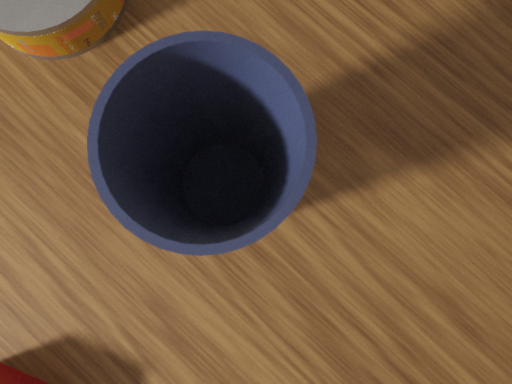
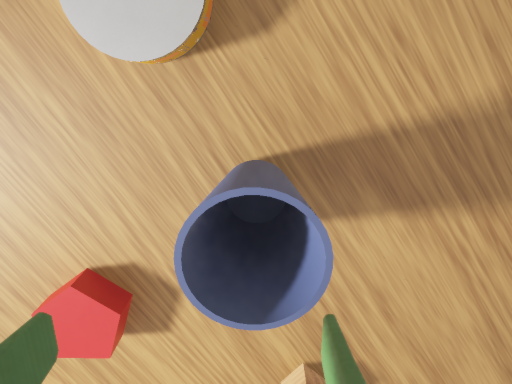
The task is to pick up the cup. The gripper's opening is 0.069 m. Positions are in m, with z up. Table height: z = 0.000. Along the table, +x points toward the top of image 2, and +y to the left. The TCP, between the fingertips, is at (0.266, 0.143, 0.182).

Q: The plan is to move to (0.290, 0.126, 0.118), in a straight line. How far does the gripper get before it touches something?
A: All the way

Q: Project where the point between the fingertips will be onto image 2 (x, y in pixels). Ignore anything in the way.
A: (255, 180)

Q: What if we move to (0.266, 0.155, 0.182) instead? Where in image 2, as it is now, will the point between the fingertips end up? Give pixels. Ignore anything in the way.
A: (138, 335)

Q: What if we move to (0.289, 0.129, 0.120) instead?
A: (248, 185)
